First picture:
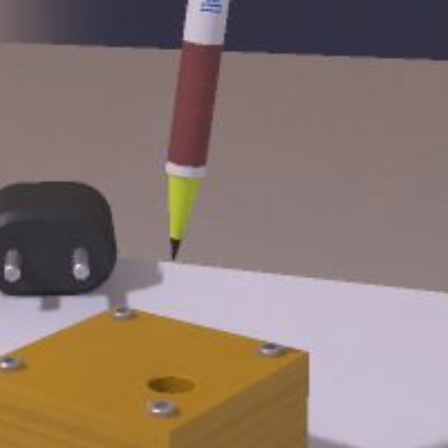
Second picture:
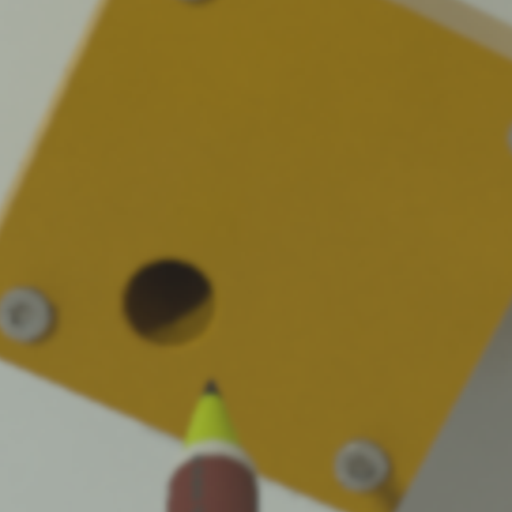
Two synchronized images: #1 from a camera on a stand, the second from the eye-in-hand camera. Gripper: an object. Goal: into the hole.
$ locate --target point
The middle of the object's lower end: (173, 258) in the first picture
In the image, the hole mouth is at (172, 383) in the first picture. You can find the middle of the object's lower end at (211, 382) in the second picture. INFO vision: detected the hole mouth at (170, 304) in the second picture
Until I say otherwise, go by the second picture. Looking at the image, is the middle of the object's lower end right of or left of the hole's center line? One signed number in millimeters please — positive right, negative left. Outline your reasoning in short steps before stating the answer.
Leading end at (211, 382), hole at (170, 304)
Gap along the axis ≈ 22.8 mm
Pushed straight in, it lands at (210, 301)
Its miss has a component of 39.9 px right
Scale that way ≈ 10.67 px/mm
Offset = 39.9 / 10.67 = 3.7 mm
Answer: +3.7
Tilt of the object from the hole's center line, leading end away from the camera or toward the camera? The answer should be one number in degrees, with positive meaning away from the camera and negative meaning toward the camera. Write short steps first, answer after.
Leading end at (211, 382)
10 mm back along its center line: (212, 440)
If it were straight, that would be at (211, 424)
The difference has a component of 15.9 px away from the camera
At about 11.79 px/mm, that's 15.9 / 11.79 = 1.3 mm
Its tail end leans asin(1.3 / 10) = 7° that way, so its leading end points toward the camera
Answer: -7
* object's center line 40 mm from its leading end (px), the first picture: (202, 42)
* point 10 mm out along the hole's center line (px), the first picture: (171, 332)
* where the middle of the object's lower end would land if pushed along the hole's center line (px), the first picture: (174, 375)
